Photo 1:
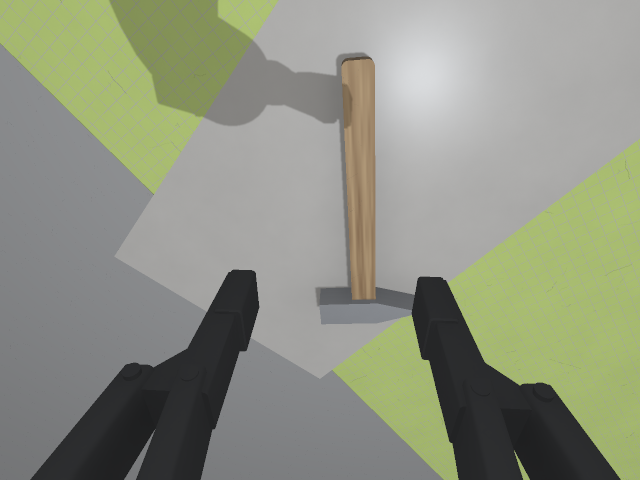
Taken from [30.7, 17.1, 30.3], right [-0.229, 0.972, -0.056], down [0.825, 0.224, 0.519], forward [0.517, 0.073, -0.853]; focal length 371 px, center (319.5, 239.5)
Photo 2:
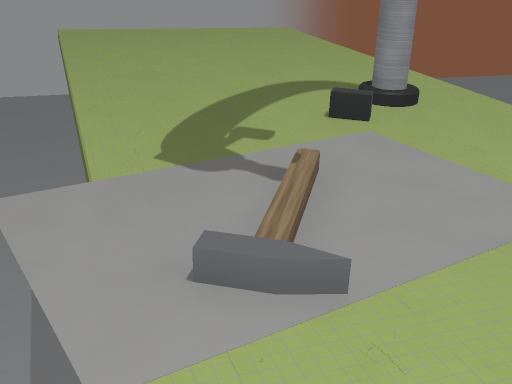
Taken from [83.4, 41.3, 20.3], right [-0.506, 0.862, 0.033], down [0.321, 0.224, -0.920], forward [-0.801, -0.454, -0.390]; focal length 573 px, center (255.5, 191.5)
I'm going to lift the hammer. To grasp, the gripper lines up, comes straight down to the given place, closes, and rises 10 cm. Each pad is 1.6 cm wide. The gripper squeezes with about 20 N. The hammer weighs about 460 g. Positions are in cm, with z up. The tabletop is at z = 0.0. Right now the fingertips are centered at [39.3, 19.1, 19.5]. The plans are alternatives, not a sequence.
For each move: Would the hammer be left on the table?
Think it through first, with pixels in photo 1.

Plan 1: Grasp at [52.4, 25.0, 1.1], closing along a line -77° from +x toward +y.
Open fingertips: [333, 284] and [392, 286]
Their height above the table: 1.1 cm
Way in: clear.
The fingers overlap it by 0.9 cm from their tips.
Width at the pads: 2.4 cm
Once gripped, the pads press on it head-on.
Weight: about 460 g
Center of mass: [360, 293], 1.0 cm horizontally from the middle of where it's gripped
The pads can hold that.
Answer: No.

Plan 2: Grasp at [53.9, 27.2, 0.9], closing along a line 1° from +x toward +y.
Open fingertips: [371, 321] and [388, 278]
Their height above the table: 0.9 cm
Way in: clear.
The fingers overlap it by 1.7 cm from their tips.
Width at the pads: 2.7 cm
Once gripped, the pads press on it about 10° from head-on.
Weight: about 460 g
Center of mass: [360, 293], 2.4 cm horizontally from the middle of where it's gripped
The pads can hold that.
Answer: No.

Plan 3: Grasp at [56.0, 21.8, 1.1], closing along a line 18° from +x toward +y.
Open fingertips: [321, 283] and [325, 326]
Their height above the table: 1.1 cm
Way in: clear.
The fingers overlap it by 1.4 cm from their tips.
Width at the pads: 2.5 cm
Once gripped, the pads press on it head-on.
Weight: about 460 g
Center of mass: [360, 293], 4.1 cm horizontally from the middle of where it's gripped
The pads can hold that.
Answer: No.

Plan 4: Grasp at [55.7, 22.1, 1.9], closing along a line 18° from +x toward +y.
Open fingertips: [324, 287] and [328, 330]
Their height above the table: 1.9 cm
Way in: clear.
The fingers overlap it by 0.6 cm from their tips.
Width at the pads: 2.5 cm
Once gripped, the pads press on it head-on.
Weight: about 460 g
Center of mass: [360, 293], 3.9 cm horizontally from the middle of where it's gripped
The pads can hold that.
Answer: No.

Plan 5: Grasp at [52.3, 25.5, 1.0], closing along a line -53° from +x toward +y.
Open fingertips: [341, 294] and [397, 277]
Their height above the table: 1.0 cm
Way in: a finger hits the hammer at [340, 304].
Answer: Yes.

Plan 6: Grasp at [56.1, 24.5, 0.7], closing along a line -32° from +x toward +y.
Open fingertips: [328, 322] and [369, 295]
Their height above the table: 0.7 cm
Way in: a finger hits the hammer at [376, 311].
Answer: Yes.
